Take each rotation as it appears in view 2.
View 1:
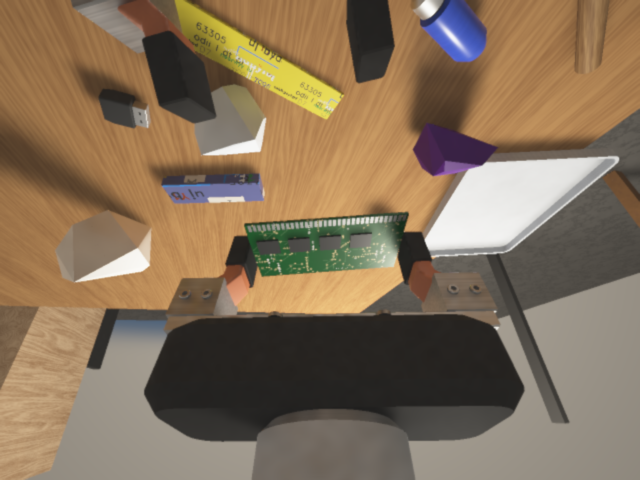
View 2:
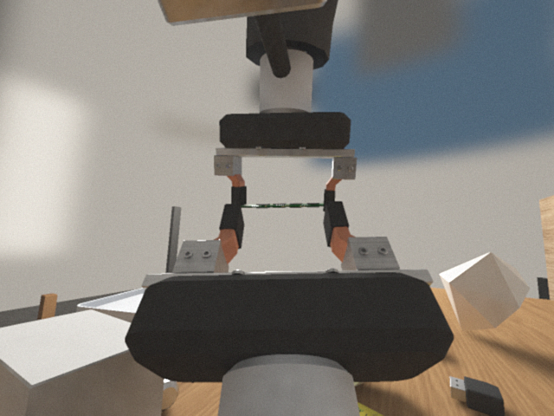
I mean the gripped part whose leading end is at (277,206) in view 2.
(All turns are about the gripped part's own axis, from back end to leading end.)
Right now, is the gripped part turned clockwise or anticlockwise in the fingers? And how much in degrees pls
anticlockwise, 4°
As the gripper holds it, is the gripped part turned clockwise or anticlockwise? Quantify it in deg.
anticlockwise, 4°
